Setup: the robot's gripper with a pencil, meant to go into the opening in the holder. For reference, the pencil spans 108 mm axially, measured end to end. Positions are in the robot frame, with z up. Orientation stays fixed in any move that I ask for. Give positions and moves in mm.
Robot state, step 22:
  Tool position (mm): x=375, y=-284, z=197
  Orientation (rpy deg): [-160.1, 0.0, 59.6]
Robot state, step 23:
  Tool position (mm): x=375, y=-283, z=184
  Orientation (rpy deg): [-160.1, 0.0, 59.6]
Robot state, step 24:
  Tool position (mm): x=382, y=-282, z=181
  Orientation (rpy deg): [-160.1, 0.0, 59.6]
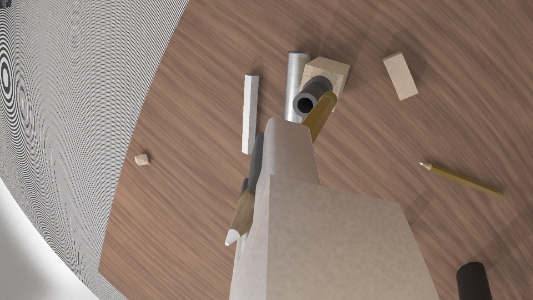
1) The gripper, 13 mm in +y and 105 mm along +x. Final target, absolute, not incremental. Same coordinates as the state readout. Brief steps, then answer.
Now at x=382, y=-282, z=181
Move by x=105, y=13, z=0
x: 382 + 105 = 487
y: -282 + 13 = -269
z: 181 + 0 = 181
=> x=487, y=-269, z=181
